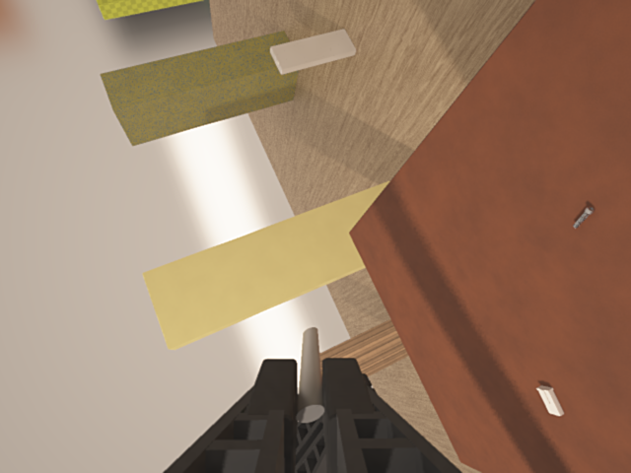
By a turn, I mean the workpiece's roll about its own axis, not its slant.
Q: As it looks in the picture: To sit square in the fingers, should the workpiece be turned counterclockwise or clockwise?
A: clockwise
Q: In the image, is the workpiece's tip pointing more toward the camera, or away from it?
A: away
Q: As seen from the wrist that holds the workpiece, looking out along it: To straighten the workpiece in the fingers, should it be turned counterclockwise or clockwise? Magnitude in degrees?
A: 21 deg clockwise
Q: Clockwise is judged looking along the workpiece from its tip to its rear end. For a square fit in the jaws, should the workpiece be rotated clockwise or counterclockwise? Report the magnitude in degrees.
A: 21 deg counterclockwise
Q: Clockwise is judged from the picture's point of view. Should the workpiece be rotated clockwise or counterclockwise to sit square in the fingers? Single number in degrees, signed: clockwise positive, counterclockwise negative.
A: 21
